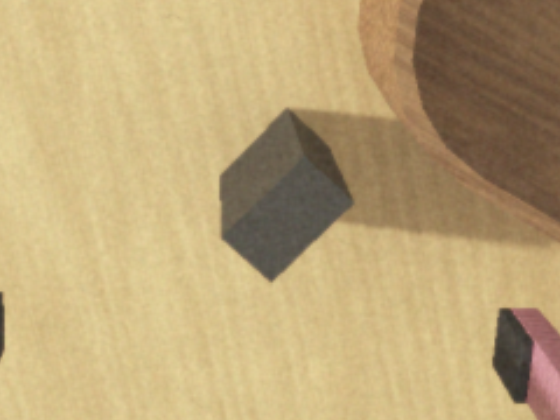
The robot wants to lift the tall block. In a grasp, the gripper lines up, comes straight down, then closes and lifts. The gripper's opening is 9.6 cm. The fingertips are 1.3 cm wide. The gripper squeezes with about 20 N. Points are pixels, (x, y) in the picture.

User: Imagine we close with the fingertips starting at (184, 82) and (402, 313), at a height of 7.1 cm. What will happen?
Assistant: The fingers miss it, and close on air.
